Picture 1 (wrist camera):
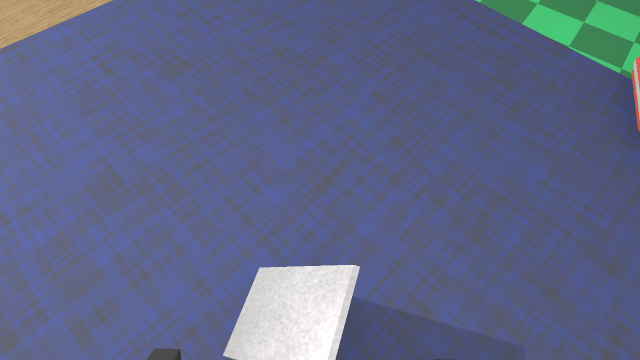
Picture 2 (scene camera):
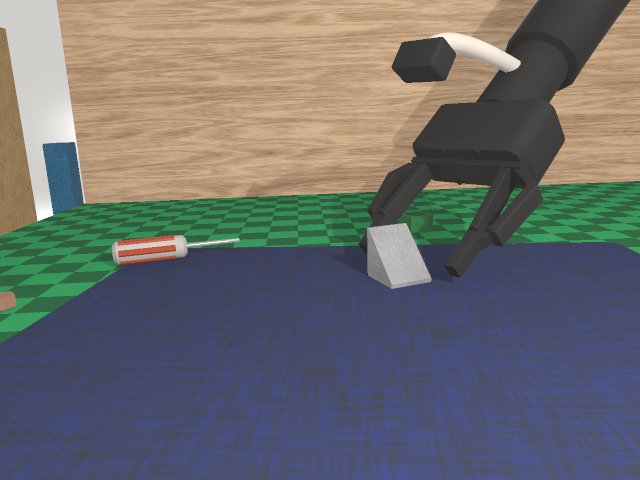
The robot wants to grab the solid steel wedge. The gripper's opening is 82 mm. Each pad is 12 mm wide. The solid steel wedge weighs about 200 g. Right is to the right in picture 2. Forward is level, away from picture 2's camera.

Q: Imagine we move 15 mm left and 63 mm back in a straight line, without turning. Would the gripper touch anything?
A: Yes.
